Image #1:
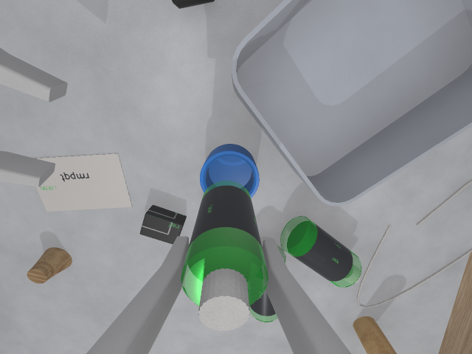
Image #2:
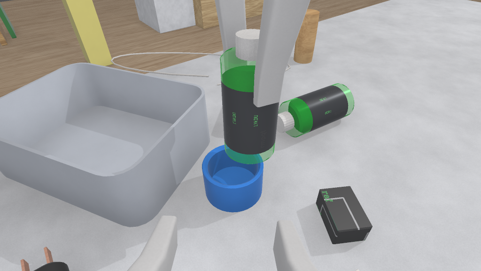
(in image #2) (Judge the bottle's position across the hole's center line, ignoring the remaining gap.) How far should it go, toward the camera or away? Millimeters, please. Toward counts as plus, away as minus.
+4.6 mm

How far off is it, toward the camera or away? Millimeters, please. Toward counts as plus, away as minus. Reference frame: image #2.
-4.6 mm

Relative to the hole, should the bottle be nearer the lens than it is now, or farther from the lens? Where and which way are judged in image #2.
Nearer

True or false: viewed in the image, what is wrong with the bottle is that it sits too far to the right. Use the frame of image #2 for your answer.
True

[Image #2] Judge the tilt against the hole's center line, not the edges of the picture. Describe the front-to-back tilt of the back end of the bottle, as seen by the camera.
Leaning away from the camera

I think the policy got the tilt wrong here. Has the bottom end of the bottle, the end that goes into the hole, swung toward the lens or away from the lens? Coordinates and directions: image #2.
toward
